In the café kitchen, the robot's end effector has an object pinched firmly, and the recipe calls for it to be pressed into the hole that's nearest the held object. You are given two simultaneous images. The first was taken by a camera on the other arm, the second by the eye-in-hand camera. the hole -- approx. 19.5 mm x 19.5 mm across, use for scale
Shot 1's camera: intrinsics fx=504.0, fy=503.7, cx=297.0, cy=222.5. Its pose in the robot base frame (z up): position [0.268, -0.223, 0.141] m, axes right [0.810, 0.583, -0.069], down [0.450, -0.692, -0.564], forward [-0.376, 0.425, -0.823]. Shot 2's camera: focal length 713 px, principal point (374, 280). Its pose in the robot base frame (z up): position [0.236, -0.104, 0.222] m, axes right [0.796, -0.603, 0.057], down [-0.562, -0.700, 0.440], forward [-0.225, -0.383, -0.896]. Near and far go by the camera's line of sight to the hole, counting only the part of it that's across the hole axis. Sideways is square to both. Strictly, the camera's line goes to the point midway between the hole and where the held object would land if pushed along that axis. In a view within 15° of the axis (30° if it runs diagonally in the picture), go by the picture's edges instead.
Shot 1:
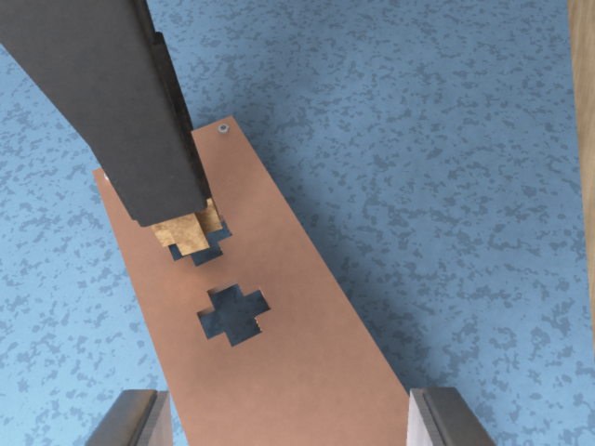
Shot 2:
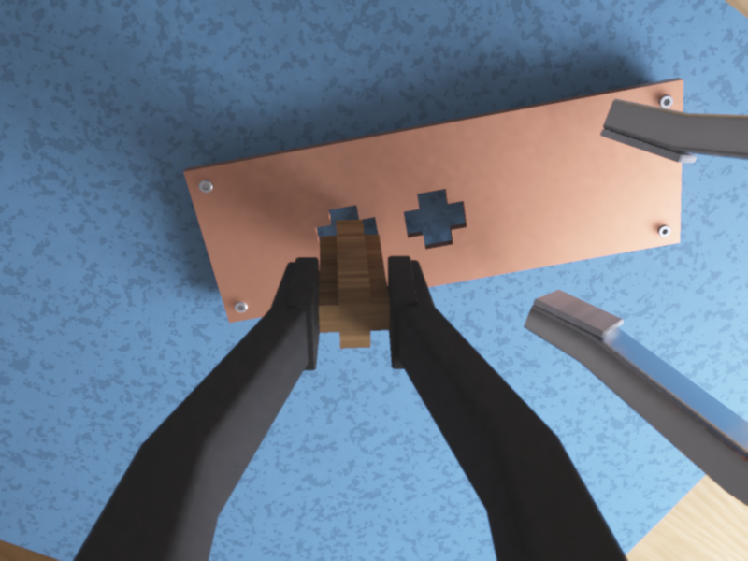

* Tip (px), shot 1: (190, 227)
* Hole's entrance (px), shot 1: (198, 237)
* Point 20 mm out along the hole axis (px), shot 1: (182, 198)
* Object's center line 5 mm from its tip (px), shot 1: (185, 217)
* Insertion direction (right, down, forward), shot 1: [0.07, 0.56, 0.82]
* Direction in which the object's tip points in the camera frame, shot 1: [0.09, 0.56, 0.83]
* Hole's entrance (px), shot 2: (347, 235)
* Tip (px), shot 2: (350, 247)
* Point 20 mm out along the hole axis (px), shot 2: (349, 261)
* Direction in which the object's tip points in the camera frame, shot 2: [-0.06, -0.46, 0.89]
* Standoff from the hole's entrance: 7.0 mm
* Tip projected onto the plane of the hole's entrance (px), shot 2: (349, 238)
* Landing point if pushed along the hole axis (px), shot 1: (195, 239)

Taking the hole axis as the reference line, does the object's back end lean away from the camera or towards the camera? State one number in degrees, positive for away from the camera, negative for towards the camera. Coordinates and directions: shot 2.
1

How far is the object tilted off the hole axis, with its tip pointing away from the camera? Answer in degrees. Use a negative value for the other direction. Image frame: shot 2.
-1

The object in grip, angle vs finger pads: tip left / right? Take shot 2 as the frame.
Left

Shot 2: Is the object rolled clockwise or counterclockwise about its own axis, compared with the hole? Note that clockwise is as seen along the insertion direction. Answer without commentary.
Clockwise

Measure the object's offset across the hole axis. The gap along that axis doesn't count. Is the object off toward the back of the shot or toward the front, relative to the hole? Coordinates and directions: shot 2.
Toward the back

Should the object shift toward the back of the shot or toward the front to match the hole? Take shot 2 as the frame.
Toward the front
